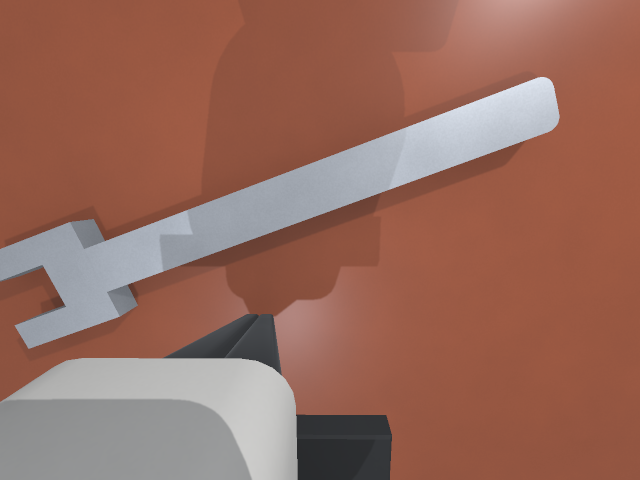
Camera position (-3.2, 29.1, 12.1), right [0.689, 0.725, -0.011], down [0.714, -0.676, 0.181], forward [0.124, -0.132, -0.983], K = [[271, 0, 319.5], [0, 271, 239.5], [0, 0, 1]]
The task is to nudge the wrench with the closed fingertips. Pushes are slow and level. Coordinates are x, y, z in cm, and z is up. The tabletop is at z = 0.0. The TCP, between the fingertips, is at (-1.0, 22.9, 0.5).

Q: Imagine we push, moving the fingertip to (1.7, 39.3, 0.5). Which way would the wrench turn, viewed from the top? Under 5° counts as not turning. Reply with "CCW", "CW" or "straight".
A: straight
